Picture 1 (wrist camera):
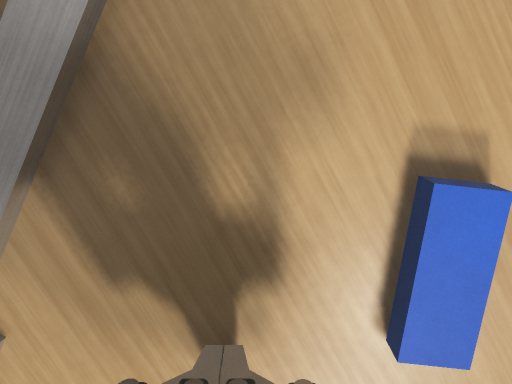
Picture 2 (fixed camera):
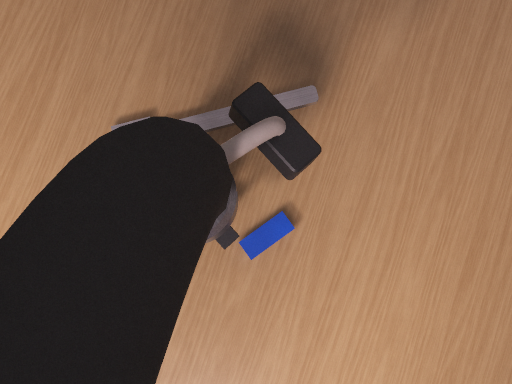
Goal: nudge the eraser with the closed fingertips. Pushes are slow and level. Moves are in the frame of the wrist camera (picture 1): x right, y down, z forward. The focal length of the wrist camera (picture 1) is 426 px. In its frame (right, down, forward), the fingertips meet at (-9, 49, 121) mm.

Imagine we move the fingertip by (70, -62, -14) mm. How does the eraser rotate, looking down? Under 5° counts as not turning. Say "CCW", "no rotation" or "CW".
CW
